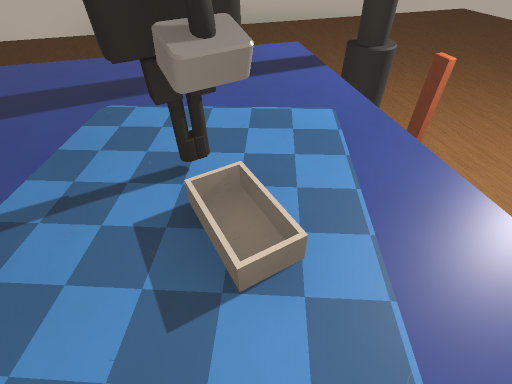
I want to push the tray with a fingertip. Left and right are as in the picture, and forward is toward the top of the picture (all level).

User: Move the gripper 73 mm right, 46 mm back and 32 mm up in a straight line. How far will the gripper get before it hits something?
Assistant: All the way
